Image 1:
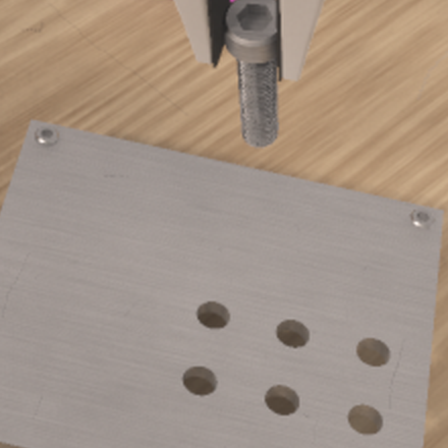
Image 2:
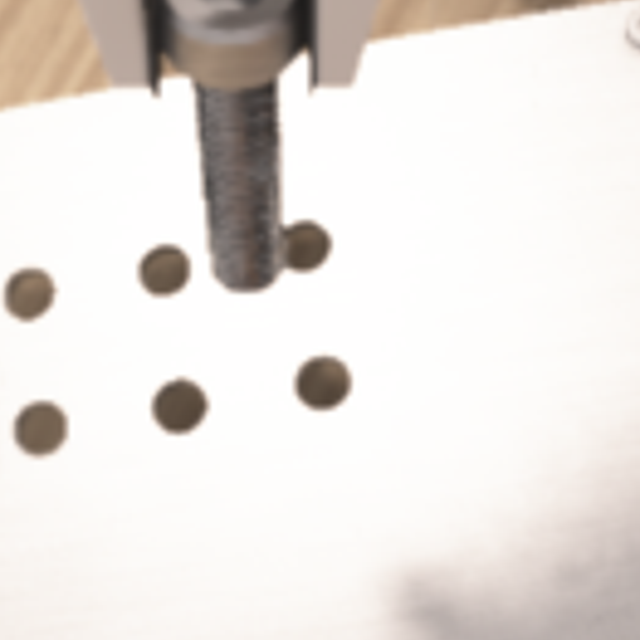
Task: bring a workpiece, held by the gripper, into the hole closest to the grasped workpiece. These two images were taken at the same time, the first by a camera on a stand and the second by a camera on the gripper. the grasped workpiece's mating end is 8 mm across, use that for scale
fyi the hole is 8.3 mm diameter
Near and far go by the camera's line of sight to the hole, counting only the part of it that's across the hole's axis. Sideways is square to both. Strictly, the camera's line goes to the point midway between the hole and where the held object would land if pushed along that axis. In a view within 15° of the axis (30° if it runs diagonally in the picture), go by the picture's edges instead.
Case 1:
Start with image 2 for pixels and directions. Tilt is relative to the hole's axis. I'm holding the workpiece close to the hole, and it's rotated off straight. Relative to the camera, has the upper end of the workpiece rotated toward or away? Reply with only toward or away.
away
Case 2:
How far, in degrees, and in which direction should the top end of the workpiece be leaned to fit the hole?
13° to the left
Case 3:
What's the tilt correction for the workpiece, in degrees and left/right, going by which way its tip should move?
13° right
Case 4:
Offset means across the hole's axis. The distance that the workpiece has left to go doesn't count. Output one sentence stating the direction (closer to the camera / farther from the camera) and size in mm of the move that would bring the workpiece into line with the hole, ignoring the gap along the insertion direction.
Move it 4.4 mm farther from the camera.
